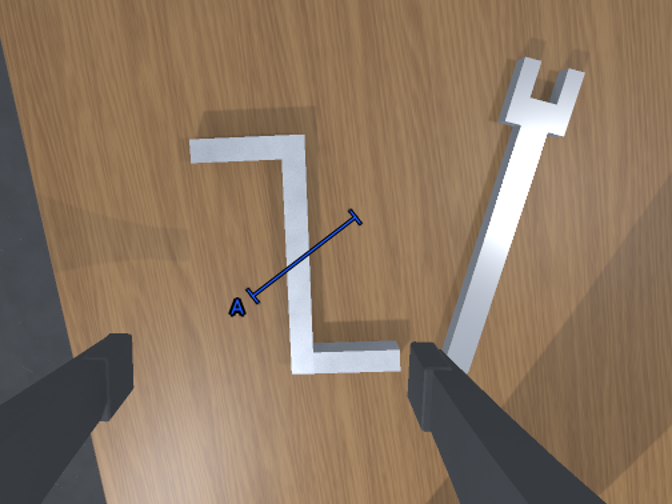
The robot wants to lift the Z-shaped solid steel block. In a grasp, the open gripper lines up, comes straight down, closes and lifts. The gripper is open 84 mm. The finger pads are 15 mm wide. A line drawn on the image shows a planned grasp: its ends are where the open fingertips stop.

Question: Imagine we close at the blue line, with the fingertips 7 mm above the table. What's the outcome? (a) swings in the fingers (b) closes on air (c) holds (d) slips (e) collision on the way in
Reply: c
